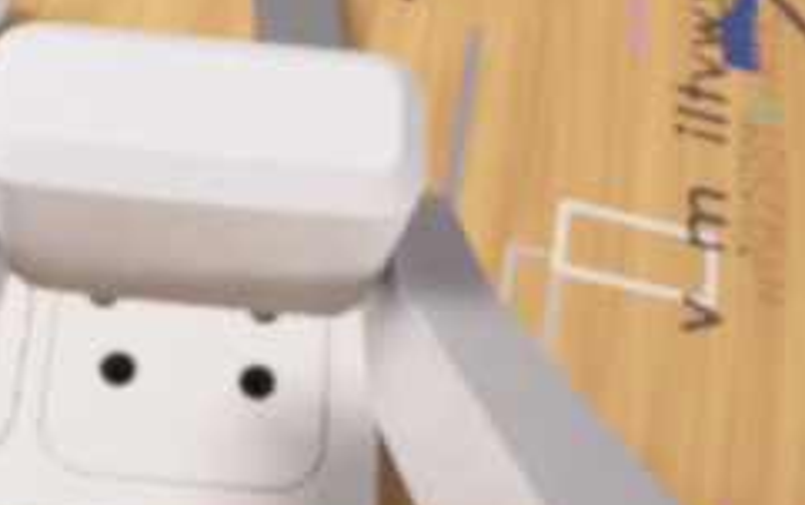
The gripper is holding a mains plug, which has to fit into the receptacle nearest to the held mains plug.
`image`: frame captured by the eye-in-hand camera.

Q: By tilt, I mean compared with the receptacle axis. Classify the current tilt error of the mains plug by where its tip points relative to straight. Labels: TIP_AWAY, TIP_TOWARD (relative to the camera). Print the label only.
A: TIP_AWAY
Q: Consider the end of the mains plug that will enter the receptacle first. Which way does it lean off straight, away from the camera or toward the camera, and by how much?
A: Away from the camera, 3°
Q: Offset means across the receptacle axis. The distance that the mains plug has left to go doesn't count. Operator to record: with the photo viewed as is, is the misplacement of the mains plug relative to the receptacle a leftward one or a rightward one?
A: Leftward
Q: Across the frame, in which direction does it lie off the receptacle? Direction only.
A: left
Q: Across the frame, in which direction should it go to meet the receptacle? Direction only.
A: right
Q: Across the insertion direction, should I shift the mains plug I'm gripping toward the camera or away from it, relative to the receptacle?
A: I should shift it toward the camera.
